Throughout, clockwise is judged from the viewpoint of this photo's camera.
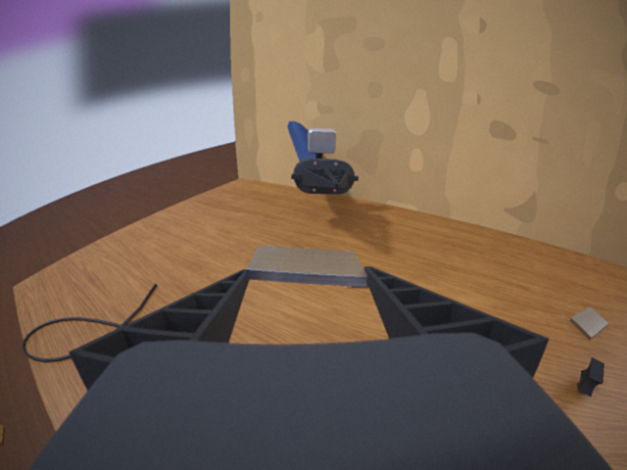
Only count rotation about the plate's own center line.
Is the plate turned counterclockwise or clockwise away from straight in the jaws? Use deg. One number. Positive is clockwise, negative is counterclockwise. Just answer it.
5

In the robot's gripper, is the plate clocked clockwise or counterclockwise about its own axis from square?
Clockwise
